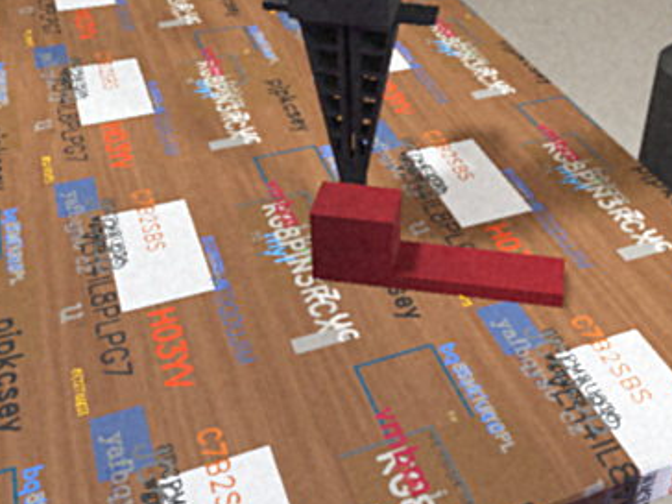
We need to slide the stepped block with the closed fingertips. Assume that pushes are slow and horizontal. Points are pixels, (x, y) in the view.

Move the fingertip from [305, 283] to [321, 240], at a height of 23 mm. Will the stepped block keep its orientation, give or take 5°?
No
